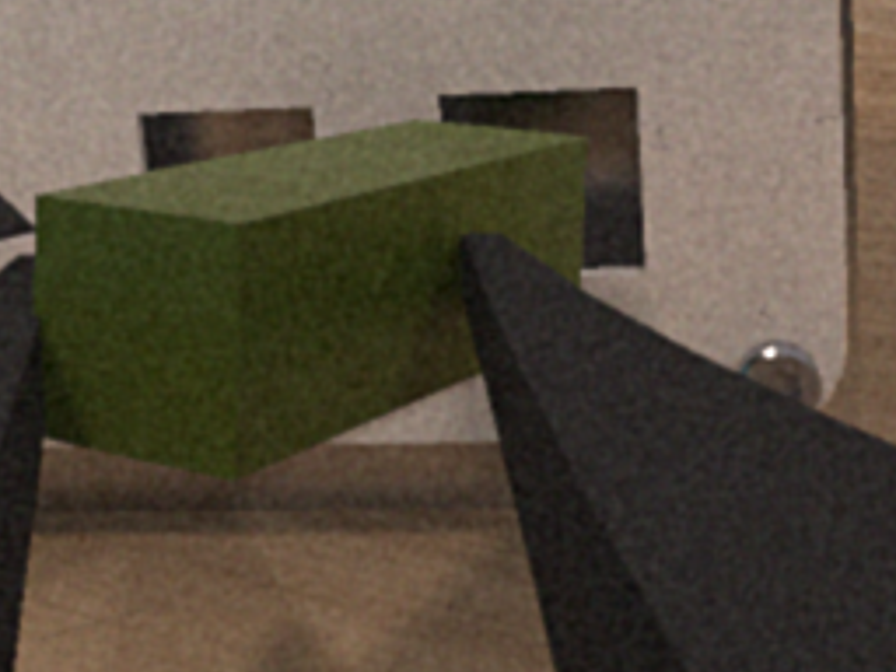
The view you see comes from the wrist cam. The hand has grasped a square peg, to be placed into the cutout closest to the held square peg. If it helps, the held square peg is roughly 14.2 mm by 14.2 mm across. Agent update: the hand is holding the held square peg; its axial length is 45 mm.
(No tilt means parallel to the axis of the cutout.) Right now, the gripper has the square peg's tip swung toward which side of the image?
Right
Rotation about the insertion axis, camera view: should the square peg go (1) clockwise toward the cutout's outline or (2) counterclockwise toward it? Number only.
2
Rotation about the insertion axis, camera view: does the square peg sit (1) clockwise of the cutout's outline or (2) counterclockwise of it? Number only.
1
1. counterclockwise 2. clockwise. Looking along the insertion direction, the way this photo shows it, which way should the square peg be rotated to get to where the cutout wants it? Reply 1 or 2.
1
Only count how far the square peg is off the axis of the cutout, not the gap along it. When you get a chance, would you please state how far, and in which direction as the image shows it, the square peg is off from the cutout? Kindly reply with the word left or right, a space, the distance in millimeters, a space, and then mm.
left 3 mm
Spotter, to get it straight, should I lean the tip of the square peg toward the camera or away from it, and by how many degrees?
Toward the camera, 8°
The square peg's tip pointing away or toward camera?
away
